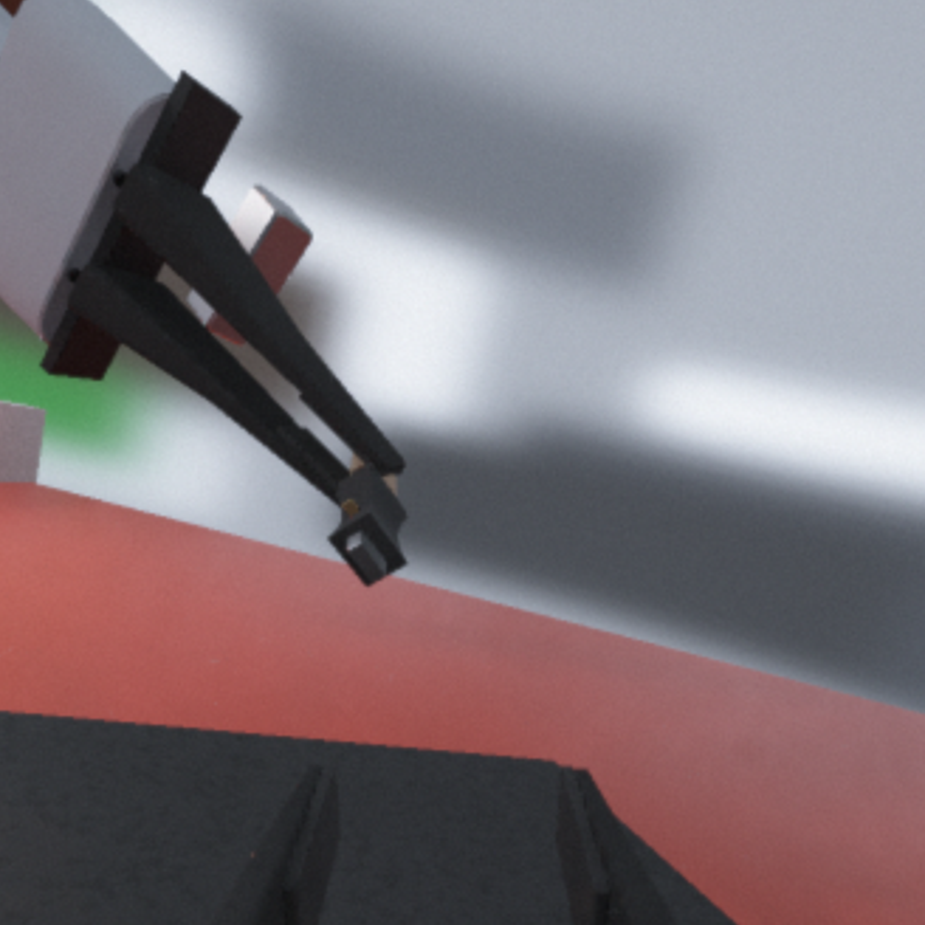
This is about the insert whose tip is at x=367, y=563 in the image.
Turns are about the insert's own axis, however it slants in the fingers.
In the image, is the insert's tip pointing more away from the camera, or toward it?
toward
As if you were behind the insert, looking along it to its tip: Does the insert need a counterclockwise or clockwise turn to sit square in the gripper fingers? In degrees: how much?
18.9° clockwise
